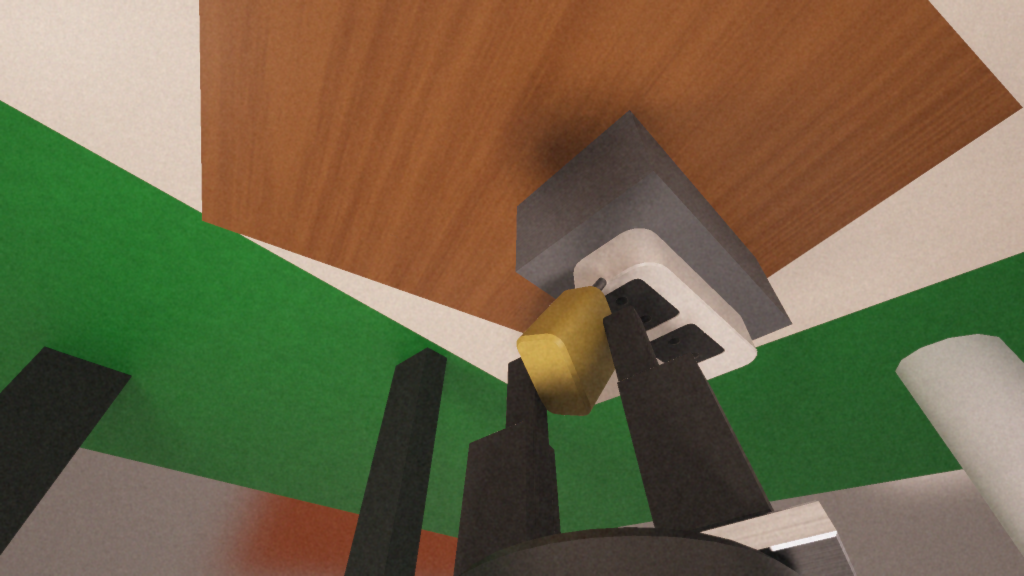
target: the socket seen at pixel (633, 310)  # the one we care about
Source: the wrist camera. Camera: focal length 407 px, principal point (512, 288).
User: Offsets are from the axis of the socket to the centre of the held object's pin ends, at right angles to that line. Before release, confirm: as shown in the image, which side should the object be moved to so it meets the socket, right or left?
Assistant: Right

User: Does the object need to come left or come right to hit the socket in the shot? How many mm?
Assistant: Right, 9.5 mm

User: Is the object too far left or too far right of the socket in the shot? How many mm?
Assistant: Left, 9.5 mm

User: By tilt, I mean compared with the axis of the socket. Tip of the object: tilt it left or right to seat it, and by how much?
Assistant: Left by 24°

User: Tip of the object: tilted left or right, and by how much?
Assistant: Right by 24°

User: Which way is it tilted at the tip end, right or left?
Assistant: right

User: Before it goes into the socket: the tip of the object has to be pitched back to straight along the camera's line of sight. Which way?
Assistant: Toward the lens

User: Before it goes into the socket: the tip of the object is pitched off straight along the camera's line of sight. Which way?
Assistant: Away from the lens

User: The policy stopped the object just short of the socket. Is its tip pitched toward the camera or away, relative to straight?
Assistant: Its tip is pitched away from the camera.

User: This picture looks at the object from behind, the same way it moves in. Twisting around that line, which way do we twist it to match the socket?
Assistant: Counterclockwise.

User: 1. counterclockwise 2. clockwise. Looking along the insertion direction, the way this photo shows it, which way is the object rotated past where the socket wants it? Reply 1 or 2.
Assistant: 2

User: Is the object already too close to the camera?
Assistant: Yes

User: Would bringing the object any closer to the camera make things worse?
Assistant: Yes

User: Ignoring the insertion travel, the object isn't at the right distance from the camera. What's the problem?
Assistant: It's too close to the camera.
